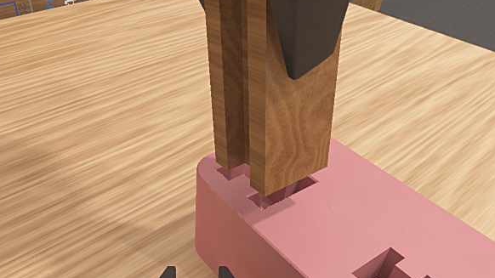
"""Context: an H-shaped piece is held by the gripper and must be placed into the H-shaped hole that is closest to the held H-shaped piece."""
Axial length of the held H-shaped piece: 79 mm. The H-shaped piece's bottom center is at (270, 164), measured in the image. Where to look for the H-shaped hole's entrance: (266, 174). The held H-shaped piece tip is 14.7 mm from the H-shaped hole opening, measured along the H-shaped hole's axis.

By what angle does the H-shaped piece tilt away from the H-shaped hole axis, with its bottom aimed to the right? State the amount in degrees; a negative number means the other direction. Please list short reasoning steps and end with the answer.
Bottom at (270, 164)
30 mm back along its center line: (271, 79)
If it were straight, that would be at (283, 84)
The difference has a component of 12.6 px to the left
At about 3.37 px/mm, that's 12.6 / 3.37 = 3.7 mm
Its top leans asin(3.7 / 30) = 7° that way, so its bottom points to the right
So: 7
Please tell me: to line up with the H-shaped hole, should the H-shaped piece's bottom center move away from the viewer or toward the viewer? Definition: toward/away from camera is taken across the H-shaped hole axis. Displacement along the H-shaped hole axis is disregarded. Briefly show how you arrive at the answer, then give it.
Bottom at (270, 164), H-shaped hole at (266, 174)
Gap along the axis ≈ 14.7 mm
Pushed straight in, it lands at (264, 196)
Its miss has a component of 21.2 px toward the viewer
Scale that way ≈ 1.7 px/mm
Offset = 21.2 / 1.7 = 12.5 mm
So: away
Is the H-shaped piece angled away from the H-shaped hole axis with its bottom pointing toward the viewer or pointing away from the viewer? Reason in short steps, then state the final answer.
Bottom at (270, 164)
30 mm back along its center line: (271, 79)
If it were straight, that would be at (283, 84)
The difference has a component of 3.9 px away from the viewer
At about 1.57 px/mm, that's 3.9 / 1.57 = 2.5 mm
Its top leans asin(2.5 / 30) = 5° that way, so its bottom points toward the viewer
So: toward
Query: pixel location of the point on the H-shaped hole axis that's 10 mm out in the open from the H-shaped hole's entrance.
(269, 153)
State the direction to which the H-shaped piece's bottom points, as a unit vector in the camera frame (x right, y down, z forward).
[0.08, 0.80, 0.60]
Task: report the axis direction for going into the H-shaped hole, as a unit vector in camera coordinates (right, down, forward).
[-0.03, 0.73, 0.68]
